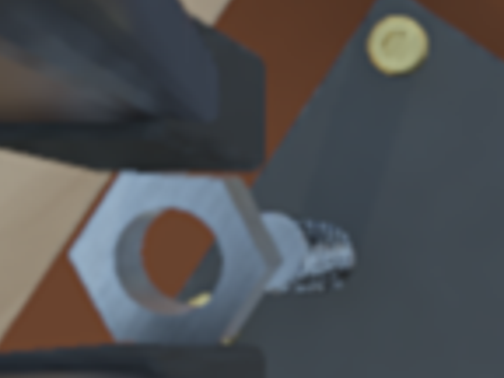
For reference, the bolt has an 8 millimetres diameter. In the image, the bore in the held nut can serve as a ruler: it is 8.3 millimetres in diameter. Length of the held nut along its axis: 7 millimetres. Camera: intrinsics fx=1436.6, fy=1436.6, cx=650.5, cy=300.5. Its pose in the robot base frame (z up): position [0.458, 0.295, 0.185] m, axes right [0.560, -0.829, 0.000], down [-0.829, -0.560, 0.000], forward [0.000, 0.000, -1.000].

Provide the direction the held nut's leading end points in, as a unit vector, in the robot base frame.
[0.07, 0.10, -0.99]

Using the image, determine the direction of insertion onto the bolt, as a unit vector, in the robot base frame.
[0.00, 0.00, -1.00]

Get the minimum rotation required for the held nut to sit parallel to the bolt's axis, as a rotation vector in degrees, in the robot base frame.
[-6, 4, 0]

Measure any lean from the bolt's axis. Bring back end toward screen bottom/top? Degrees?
Toward screen top, 6.3°

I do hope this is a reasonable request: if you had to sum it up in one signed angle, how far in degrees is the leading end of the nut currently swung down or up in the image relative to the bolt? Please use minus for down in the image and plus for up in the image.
+6.3°

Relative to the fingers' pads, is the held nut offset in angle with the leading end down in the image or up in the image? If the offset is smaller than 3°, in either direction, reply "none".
up

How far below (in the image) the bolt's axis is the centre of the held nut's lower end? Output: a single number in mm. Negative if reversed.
1.1

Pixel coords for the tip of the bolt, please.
(267,251)

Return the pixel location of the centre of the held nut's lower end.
(192,253)

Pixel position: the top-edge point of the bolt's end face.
(267,213)

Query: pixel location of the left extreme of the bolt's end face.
(229,251)

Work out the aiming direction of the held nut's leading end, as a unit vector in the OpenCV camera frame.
[-0.05, -0.11, 0.99]

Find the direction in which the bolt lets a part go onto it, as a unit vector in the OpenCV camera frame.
[0.00, 0.00, 1.00]

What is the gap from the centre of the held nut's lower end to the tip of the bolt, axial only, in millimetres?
27.4 mm

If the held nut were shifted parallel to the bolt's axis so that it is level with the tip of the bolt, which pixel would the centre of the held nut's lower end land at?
(280,262)

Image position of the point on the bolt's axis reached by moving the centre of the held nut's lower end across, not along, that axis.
(177,240)

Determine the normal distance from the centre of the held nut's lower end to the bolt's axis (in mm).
1.7 mm
